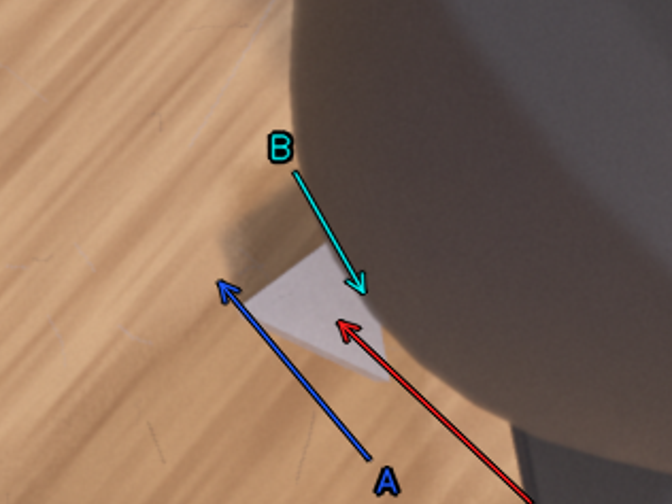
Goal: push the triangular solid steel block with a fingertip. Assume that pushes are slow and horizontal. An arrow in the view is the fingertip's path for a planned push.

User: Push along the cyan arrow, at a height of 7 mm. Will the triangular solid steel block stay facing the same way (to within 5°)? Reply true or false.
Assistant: false

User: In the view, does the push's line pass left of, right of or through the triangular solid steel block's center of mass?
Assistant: Right of it

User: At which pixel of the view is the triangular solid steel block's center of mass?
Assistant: (325, 306)
